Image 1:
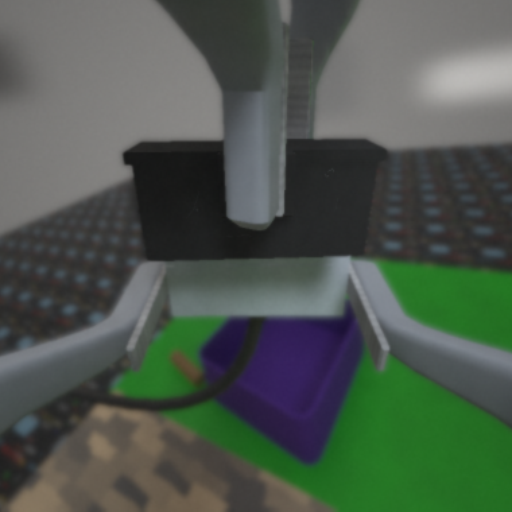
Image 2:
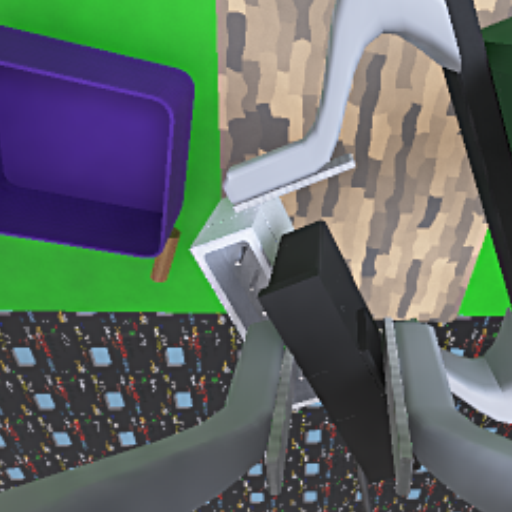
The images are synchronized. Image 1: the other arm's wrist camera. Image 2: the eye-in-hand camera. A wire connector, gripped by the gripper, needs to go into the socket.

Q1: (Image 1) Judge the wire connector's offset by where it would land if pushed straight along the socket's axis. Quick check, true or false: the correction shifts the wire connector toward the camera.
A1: False
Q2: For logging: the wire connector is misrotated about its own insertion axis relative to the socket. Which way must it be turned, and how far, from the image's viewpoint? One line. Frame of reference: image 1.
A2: clockwise 2 degrees
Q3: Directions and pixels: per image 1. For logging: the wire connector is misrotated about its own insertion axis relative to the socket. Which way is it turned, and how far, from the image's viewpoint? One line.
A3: counterclockwise 2 degrees
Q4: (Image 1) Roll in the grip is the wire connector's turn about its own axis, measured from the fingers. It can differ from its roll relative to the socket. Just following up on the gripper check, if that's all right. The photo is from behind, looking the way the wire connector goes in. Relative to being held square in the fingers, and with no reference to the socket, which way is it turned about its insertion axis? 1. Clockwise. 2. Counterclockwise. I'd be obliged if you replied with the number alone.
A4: 2
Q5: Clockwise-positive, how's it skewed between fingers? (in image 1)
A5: -24°
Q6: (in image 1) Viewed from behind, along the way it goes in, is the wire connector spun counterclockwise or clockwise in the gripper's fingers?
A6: counterclockwise
